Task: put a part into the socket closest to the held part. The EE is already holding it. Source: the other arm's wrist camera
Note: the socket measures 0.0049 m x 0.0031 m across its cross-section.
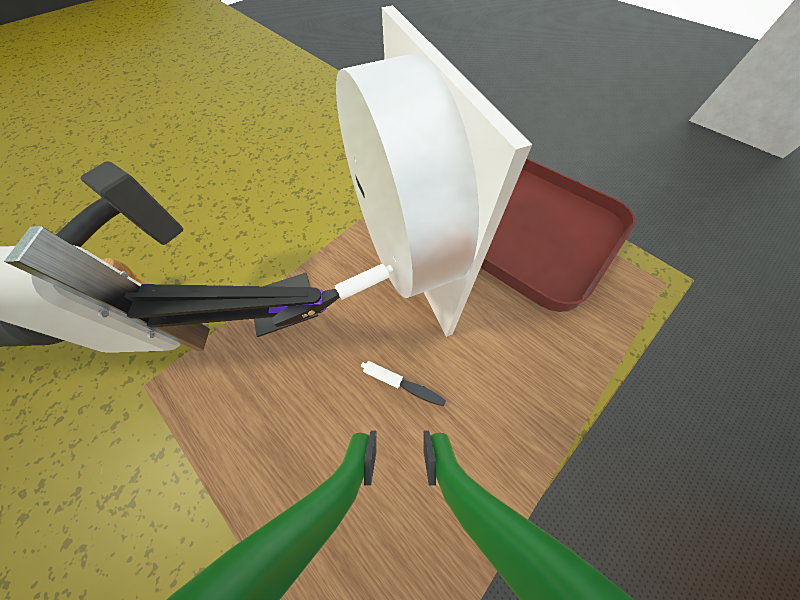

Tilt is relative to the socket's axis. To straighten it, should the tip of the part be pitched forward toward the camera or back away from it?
The tip should be pitched forward toward the camera.

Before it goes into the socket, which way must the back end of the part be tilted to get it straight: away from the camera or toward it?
The back end must be tilted 7° away from the camera.

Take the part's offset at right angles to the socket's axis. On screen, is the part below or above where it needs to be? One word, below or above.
below

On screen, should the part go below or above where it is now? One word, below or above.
above

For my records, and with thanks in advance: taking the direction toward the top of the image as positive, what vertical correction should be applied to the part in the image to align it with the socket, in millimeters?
+6 mm

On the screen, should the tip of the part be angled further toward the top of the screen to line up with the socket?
No
